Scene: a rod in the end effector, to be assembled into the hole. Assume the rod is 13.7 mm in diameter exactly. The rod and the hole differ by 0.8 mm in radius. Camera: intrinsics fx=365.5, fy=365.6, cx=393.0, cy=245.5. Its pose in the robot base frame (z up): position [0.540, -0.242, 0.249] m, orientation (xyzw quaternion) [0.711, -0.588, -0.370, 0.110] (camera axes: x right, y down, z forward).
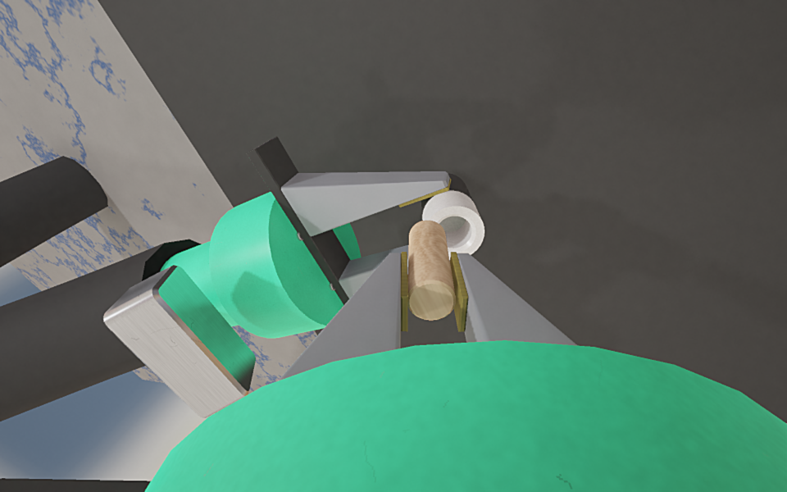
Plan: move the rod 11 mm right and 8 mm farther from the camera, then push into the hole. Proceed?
Yes. It's already straight, so go ahead.
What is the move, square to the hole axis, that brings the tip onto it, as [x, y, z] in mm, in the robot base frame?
[-5.2, -12.1, -3.3]
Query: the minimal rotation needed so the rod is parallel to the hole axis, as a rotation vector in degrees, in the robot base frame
[1, 0, 0]
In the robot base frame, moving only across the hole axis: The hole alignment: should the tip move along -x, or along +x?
-x
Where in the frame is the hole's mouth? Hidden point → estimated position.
(454, 234)
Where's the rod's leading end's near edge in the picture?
(424, 221)
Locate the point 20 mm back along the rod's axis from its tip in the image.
(428, 262)
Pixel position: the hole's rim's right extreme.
(472, 230)
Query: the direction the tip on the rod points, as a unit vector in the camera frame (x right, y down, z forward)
[0.05, -0.46, 0.88]
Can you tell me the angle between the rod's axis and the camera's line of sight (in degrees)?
26.1
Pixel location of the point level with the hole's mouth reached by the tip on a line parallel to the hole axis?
(425, 220)
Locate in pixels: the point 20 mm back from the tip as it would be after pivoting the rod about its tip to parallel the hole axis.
(430, 262)
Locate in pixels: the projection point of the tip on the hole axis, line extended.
(458, 250)
